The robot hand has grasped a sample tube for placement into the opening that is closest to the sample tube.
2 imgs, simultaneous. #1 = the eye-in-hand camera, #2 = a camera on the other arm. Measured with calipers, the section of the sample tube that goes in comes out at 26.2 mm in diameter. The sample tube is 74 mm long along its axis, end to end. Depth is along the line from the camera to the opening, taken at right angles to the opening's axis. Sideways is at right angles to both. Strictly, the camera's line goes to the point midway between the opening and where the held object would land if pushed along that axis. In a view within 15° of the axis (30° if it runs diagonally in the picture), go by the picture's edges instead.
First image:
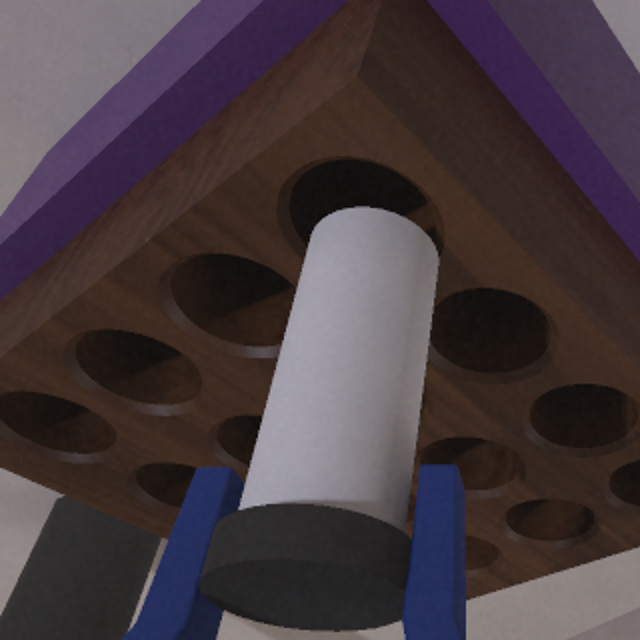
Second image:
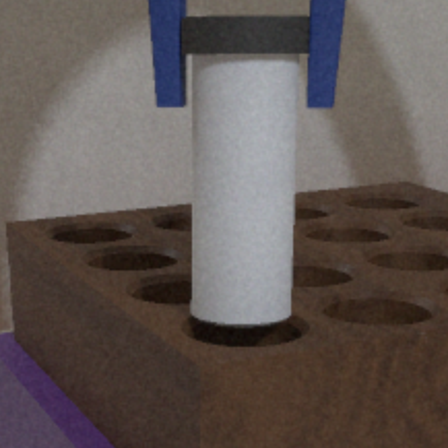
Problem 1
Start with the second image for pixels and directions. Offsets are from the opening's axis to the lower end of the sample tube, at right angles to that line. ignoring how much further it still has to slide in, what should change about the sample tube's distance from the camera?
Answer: make it closer
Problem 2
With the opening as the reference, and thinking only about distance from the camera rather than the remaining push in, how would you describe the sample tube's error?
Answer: Further from the camera than the target
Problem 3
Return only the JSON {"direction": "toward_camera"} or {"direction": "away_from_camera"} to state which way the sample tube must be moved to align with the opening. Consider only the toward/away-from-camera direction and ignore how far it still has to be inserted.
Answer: {"direction": "toward_camera"}
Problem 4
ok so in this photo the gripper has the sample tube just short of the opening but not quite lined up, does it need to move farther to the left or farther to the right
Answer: farther to the right
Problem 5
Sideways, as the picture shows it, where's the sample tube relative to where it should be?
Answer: Too far left
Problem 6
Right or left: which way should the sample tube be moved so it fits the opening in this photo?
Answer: right
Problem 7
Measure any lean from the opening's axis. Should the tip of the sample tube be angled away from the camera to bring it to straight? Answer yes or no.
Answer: yes
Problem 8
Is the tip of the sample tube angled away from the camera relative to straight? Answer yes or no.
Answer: no
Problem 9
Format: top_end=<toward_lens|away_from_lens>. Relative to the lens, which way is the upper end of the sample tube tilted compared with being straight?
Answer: top_end=away_from_lens
